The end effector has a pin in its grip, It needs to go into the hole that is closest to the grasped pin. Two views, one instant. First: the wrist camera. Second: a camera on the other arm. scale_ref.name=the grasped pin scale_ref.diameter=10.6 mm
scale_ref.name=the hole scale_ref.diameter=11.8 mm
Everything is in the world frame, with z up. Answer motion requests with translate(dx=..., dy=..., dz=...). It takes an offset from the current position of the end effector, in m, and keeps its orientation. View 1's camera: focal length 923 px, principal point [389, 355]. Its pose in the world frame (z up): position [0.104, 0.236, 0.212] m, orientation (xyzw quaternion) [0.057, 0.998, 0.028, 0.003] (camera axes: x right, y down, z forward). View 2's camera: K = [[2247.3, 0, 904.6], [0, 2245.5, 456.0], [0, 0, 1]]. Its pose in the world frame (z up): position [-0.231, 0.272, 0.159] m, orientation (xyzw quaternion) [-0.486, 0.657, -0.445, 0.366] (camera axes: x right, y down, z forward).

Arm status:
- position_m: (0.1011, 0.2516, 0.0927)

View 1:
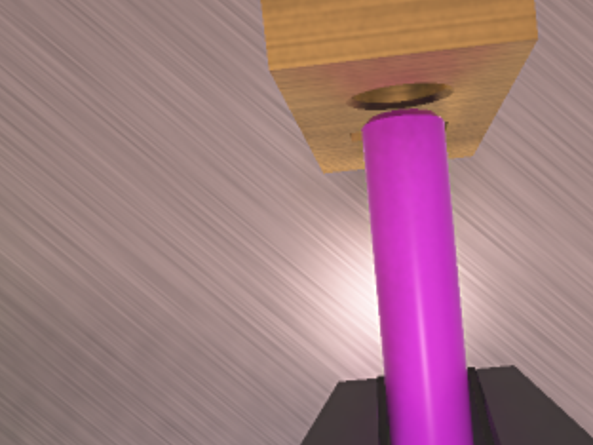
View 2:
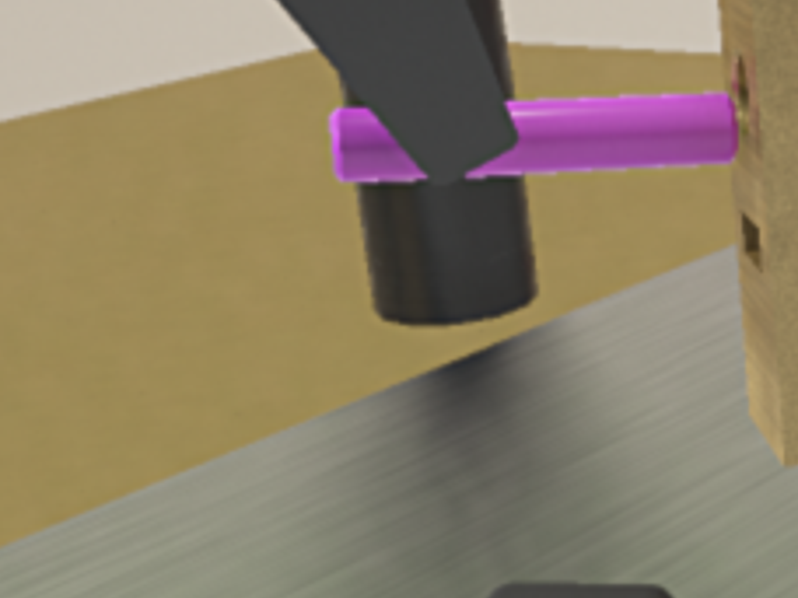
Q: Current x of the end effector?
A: 0.1011 m

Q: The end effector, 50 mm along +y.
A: translate(dx=0.0000, dy=0.0500, dz=0.0000)
